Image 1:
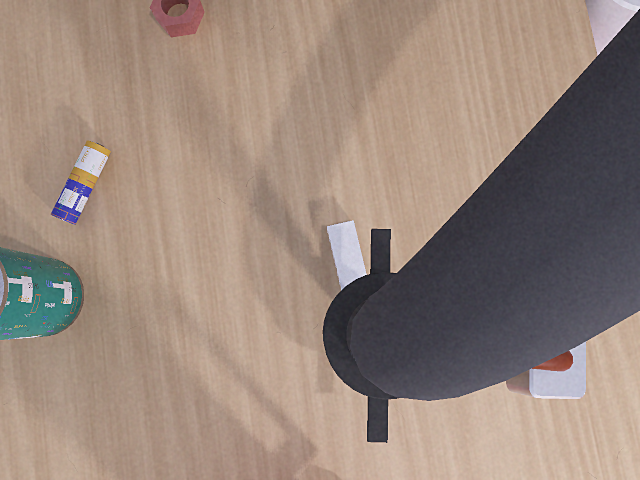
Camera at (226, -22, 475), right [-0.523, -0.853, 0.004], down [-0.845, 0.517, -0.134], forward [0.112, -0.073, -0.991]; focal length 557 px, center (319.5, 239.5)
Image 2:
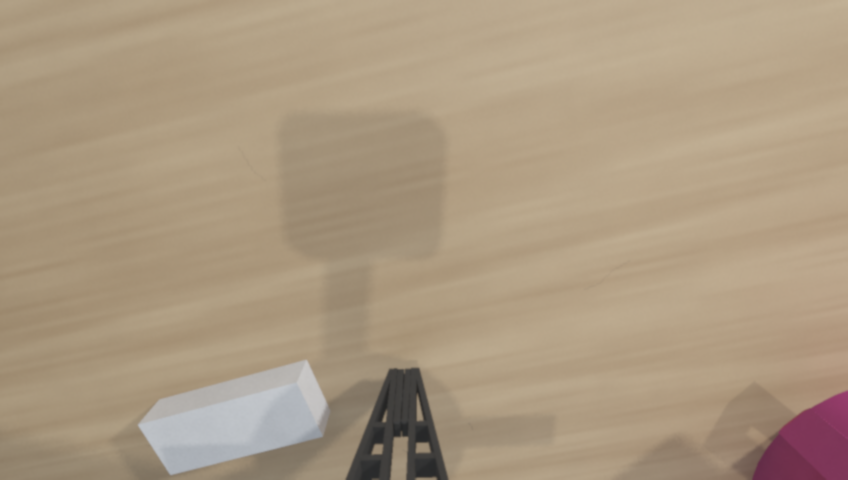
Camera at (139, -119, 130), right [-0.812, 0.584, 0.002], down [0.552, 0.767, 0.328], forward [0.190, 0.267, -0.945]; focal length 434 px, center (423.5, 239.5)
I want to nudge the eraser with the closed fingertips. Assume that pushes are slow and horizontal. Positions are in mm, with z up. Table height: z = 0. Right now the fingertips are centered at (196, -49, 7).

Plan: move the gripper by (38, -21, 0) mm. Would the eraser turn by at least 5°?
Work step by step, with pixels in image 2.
The push goes from (404, 375) to (278, 389).
In image 2, it goes mostly left.
The center of mass is at (238, 417).
The push's line passes above the center of mass.
Pushing left, above the center of mass, turns it counterclockwise.
Answer: Yes.
